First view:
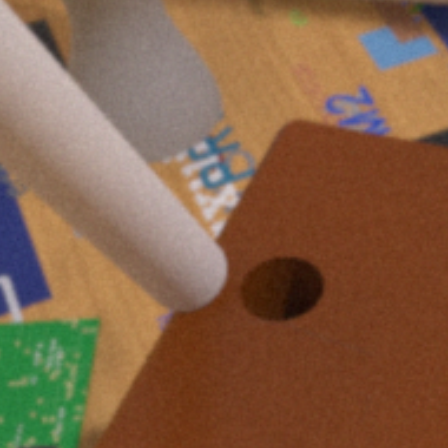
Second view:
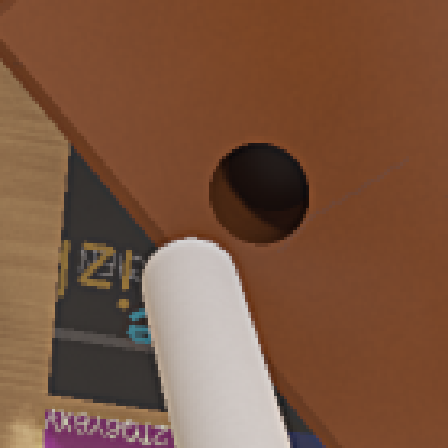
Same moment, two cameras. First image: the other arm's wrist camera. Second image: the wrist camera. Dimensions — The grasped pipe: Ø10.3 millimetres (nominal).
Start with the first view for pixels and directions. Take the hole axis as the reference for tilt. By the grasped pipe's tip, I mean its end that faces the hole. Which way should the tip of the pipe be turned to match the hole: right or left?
Left
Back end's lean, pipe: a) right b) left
b
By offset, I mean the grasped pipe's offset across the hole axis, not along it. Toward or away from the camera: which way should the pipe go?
Toward the camera
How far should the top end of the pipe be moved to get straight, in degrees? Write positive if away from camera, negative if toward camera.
+18°
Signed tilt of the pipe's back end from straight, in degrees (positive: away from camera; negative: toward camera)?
-18°
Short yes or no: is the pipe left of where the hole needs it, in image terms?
Yes
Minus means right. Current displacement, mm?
11 mm
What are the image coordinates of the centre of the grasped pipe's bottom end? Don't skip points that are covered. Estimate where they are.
[186, 272]
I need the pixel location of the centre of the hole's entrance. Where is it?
[282, 288]
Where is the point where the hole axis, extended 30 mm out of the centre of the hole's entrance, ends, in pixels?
[245, 109]
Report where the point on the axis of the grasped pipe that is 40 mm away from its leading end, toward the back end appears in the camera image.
[43, 129]
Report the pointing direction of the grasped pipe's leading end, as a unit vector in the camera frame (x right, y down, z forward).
[0.10, 0.35, 0.93]
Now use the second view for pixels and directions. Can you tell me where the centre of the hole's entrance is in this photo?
[259, 194]
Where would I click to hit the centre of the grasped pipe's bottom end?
[189, 282]
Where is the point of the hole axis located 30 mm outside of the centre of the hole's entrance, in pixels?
[234, 244]
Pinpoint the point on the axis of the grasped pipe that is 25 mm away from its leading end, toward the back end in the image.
[222, 409]
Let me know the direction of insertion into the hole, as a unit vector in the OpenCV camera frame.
[-0.01, -0.34, 0.94]
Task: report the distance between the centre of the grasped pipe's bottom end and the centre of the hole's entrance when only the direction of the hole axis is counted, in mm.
2 mm
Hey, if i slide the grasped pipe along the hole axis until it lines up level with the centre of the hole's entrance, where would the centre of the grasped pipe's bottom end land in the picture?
[191, 279]
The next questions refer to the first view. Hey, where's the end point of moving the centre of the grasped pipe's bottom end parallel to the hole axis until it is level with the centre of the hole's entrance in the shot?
[189, 283]
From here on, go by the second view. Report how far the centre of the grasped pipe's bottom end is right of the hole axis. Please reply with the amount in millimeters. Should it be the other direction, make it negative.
-8
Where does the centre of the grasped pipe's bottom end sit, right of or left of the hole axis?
Left
